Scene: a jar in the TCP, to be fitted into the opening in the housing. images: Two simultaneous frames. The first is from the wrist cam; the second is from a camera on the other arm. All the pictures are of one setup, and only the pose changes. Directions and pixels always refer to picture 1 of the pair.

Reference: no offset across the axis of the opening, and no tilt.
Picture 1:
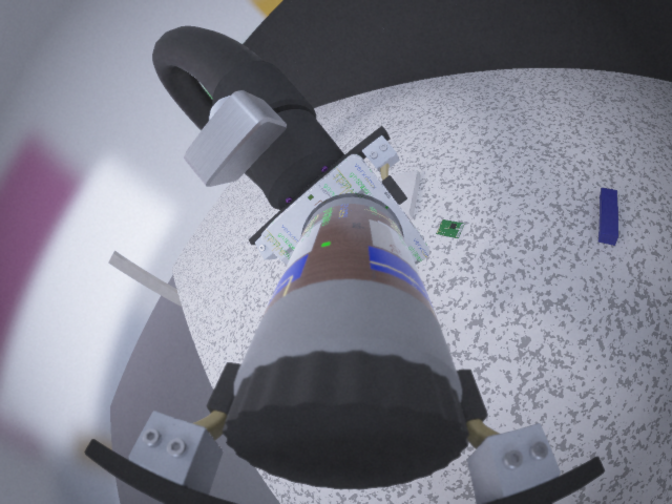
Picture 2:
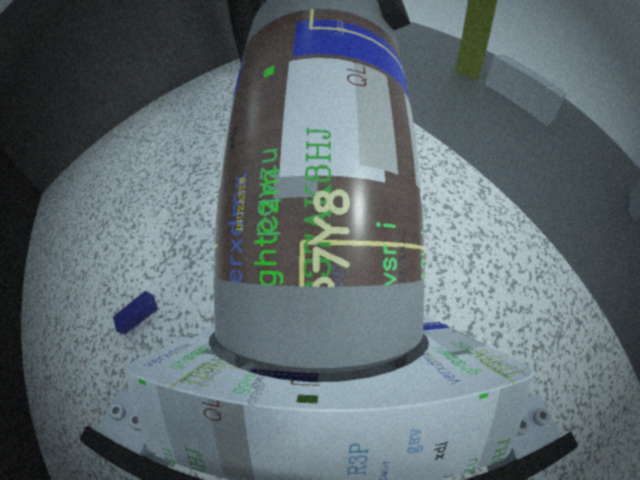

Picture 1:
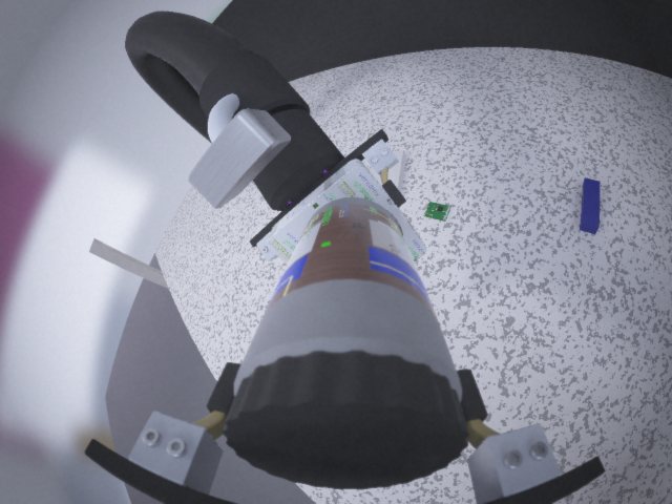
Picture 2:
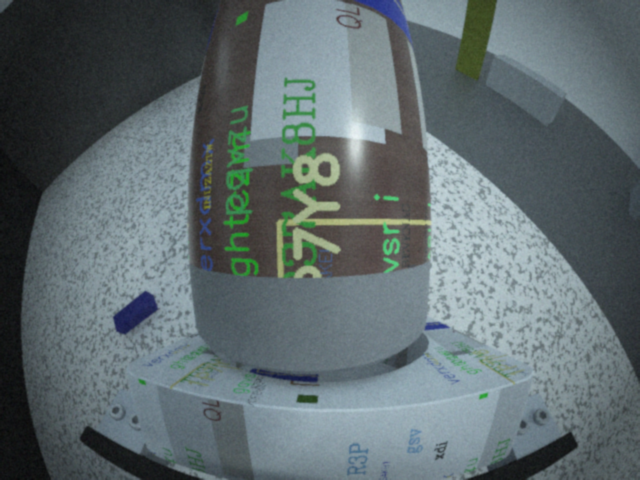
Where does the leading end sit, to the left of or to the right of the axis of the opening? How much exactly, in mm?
left, 1.8 mm
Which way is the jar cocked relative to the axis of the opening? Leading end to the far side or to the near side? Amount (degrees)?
far side, 8.1°
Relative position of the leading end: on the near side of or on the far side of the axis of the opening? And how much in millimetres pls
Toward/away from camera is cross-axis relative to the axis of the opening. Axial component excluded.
near side, 6.8 mm
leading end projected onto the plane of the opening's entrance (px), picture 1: (351, 238)

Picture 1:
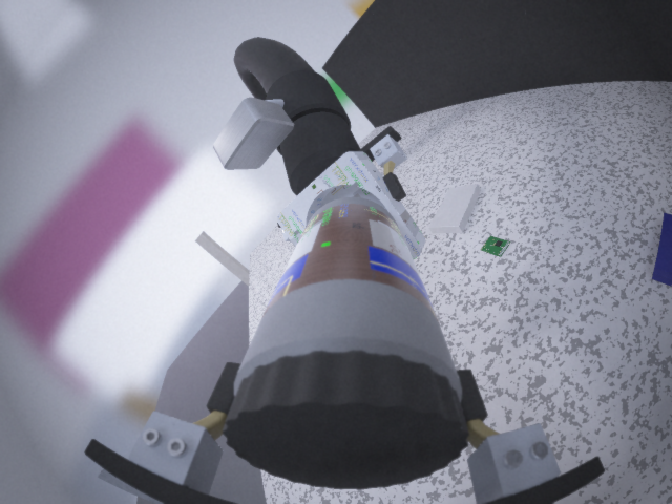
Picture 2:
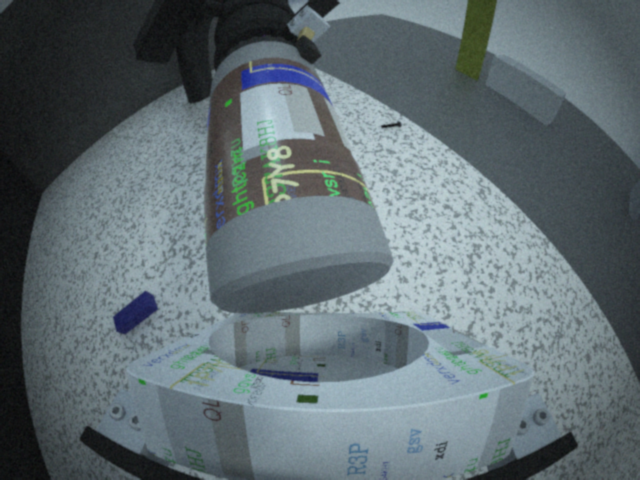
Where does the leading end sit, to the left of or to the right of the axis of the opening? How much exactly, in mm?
right, 8.5 mm
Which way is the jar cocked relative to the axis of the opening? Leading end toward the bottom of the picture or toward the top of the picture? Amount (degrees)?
up, 2.5°
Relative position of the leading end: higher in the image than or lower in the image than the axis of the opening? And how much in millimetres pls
lower, 2.6 mm
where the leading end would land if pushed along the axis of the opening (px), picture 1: (359, 238)

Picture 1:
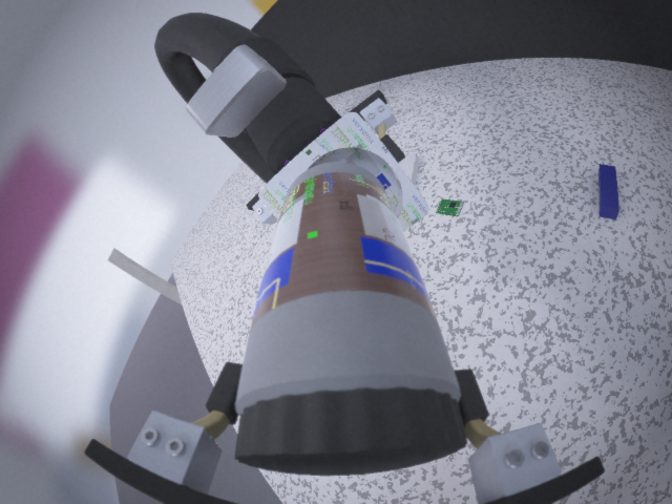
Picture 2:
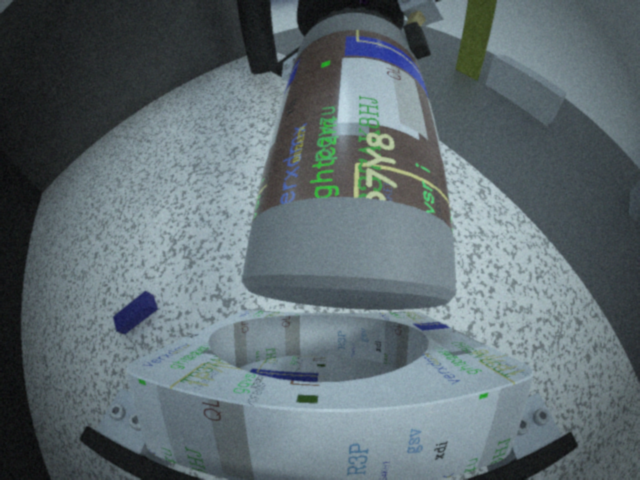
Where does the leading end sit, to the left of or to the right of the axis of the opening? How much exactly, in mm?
left, 8.1 mm
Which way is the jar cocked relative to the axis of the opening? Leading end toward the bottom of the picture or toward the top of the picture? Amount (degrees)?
up, 12.7°
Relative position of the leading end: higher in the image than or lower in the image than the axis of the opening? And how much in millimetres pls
lower, 3.7 mm
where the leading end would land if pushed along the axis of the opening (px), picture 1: (337, 205)

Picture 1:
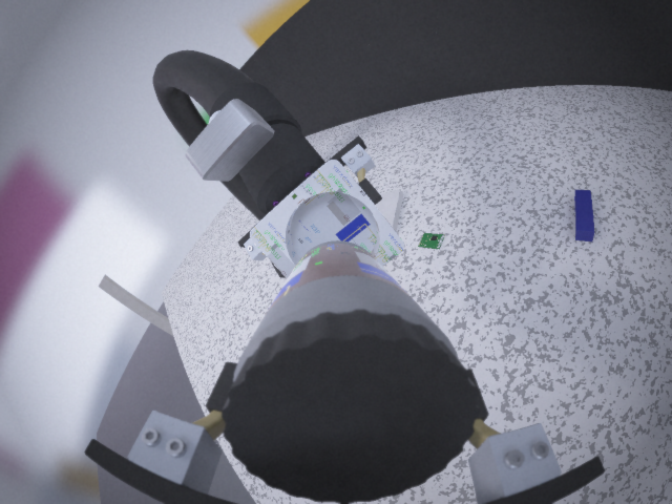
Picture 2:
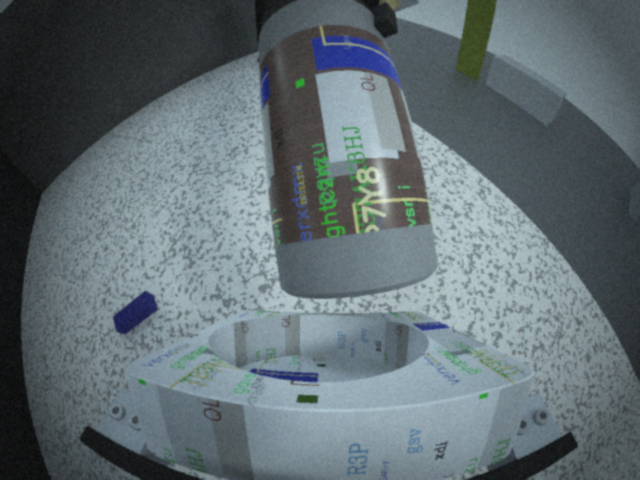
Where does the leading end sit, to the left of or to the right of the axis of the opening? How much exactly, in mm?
right, 6.4 mm
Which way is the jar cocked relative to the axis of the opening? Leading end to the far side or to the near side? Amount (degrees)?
far side, 9.4°
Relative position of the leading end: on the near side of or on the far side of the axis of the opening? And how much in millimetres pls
far side, 27.5 mm
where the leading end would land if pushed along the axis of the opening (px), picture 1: (338, 277)
